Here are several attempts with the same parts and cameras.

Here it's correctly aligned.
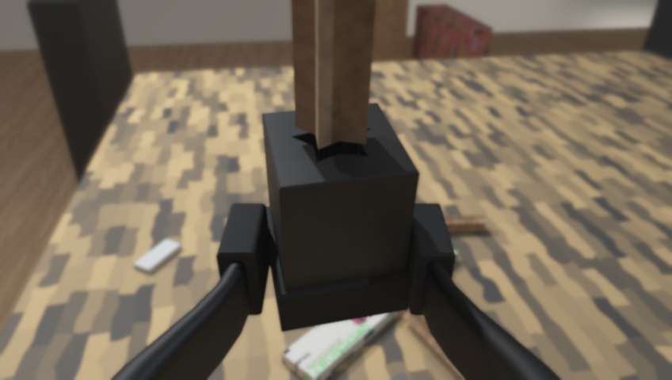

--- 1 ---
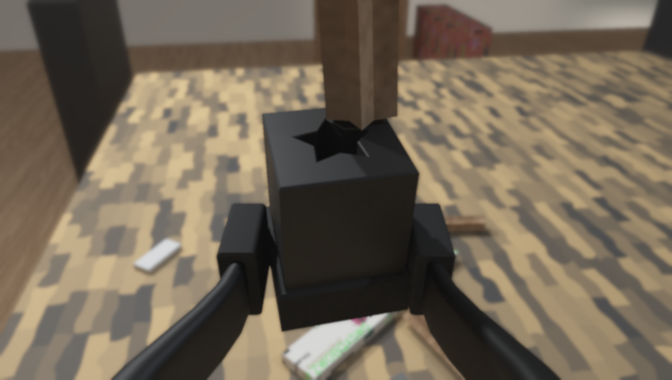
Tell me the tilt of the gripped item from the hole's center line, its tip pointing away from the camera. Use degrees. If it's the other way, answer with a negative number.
-4
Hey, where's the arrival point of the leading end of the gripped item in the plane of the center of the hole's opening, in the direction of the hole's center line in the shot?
x=361, y=117
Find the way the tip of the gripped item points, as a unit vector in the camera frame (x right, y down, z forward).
[0.06, 0.82, 0.56]

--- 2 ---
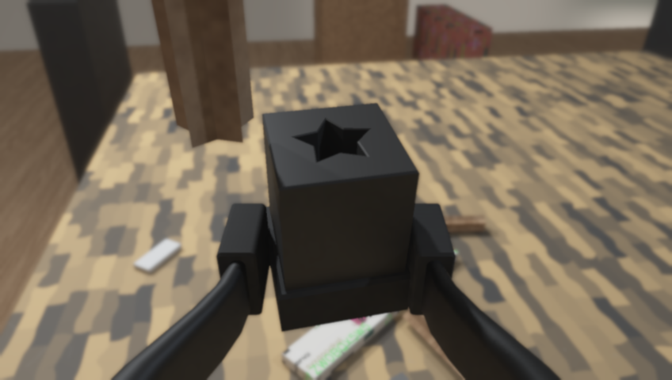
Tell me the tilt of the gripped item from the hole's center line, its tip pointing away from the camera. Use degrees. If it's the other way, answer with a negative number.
0
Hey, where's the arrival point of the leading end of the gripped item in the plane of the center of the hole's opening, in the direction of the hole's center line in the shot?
x=218, y=142
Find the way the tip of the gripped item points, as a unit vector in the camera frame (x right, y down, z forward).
[-0.02, 0.78, 0.62]

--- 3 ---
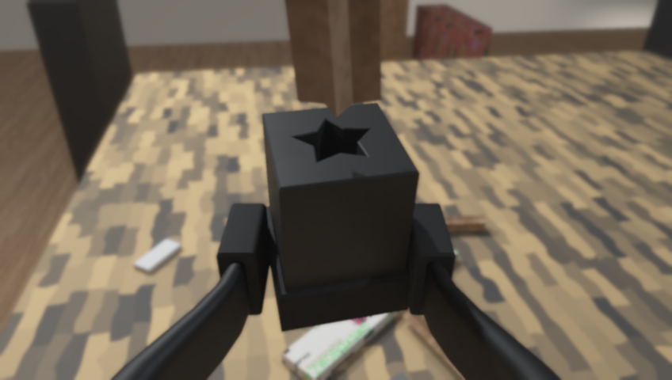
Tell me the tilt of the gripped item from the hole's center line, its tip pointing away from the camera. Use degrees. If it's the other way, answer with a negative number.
2
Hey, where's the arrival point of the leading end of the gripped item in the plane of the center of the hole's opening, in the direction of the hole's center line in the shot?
x=338, y=146
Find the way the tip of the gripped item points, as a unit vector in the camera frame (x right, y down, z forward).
[0.07, 0.76, 0.64]

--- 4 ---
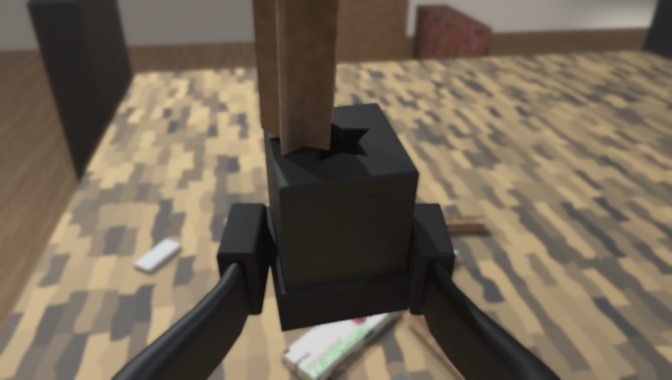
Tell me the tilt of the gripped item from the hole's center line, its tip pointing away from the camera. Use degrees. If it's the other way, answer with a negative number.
8
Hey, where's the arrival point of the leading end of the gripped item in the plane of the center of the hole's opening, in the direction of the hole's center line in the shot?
x=300, y=136
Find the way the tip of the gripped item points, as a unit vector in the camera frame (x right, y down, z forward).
[-0.05, 0.69, 0.72]

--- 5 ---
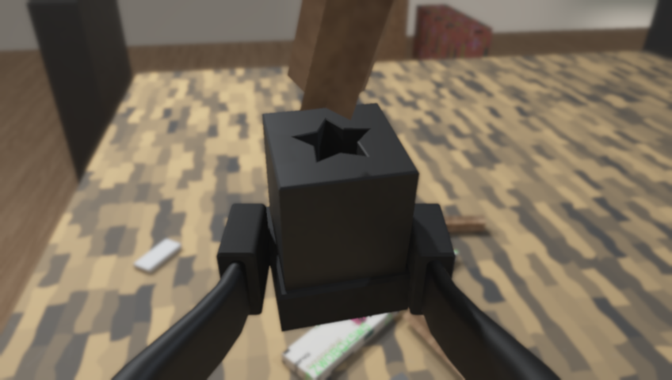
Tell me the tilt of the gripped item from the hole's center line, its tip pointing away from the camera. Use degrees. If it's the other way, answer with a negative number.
14
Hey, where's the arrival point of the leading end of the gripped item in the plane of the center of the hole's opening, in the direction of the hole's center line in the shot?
x=325, y=142
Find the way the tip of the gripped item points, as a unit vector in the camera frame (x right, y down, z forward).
[-0.23, 0.60, 0.77]

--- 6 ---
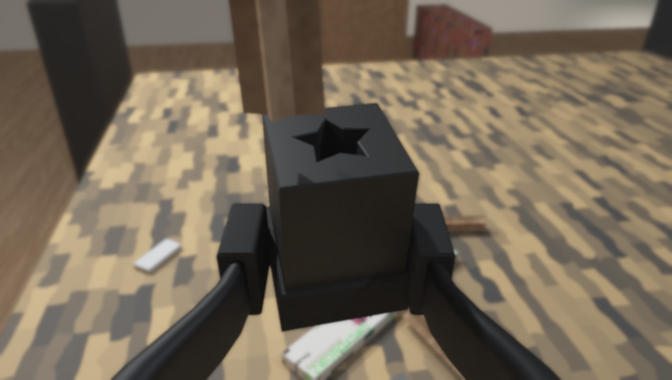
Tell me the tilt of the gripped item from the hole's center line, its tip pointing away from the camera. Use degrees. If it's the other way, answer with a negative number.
-15
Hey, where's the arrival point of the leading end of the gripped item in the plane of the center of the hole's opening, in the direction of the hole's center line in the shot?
x=290, y=159
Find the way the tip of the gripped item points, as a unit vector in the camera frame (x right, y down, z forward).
[0.05, 0.92, 0.39]

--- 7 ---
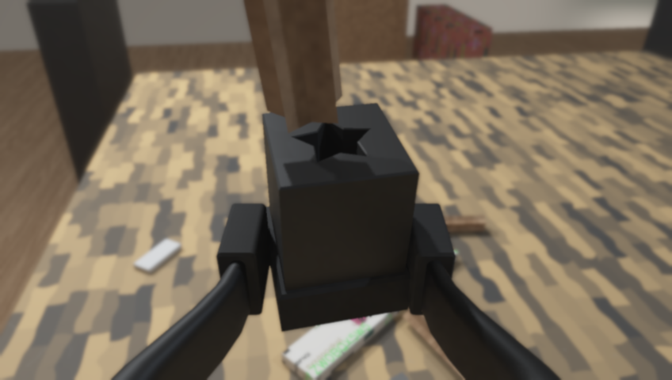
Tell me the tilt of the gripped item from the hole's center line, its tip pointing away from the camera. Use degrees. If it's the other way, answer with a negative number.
3
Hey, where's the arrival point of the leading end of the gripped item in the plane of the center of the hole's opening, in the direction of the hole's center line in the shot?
x=307, y=142
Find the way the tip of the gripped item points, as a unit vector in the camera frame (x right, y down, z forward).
[0.09, 0.74, 0.66]
